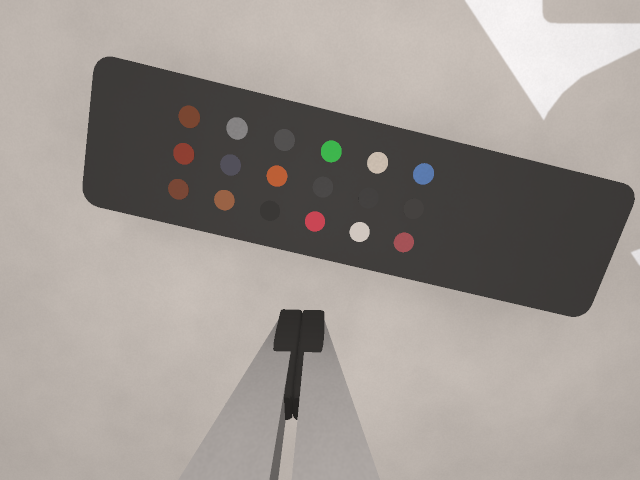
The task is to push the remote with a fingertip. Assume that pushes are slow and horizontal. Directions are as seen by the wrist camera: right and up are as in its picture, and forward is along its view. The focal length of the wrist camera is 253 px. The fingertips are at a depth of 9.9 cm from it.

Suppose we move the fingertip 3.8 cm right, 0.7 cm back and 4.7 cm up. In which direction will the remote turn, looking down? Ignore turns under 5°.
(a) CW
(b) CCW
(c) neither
b
